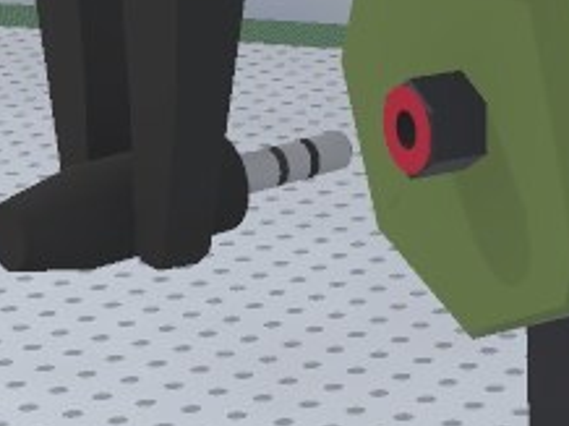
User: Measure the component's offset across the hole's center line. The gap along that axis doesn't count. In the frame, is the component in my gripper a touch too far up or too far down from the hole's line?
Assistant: down

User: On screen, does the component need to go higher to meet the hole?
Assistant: Yes

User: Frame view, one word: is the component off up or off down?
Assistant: down

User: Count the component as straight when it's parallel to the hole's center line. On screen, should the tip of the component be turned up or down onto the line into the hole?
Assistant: down

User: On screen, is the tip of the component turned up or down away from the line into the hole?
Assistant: up

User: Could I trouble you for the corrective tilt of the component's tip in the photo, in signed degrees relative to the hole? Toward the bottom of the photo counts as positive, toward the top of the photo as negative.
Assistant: +4°

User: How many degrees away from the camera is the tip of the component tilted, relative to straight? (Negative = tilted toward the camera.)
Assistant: 8°
